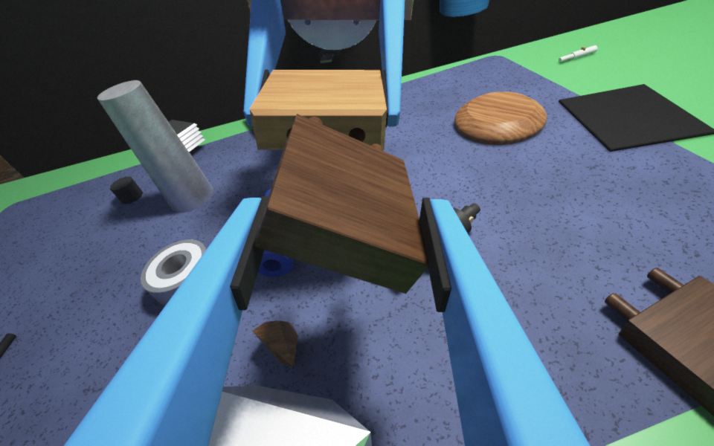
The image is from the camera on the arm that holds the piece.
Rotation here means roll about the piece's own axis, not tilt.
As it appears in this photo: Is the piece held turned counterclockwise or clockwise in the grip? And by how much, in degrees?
25° clockwise
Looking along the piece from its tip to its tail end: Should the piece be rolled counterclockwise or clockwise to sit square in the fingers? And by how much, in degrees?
25° clockwise
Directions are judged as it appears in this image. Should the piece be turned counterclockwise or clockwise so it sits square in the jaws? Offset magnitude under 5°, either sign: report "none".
Counterclockwise
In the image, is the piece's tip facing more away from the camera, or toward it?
Away
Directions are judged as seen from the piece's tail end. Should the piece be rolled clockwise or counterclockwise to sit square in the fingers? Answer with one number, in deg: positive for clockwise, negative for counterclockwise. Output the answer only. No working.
-25
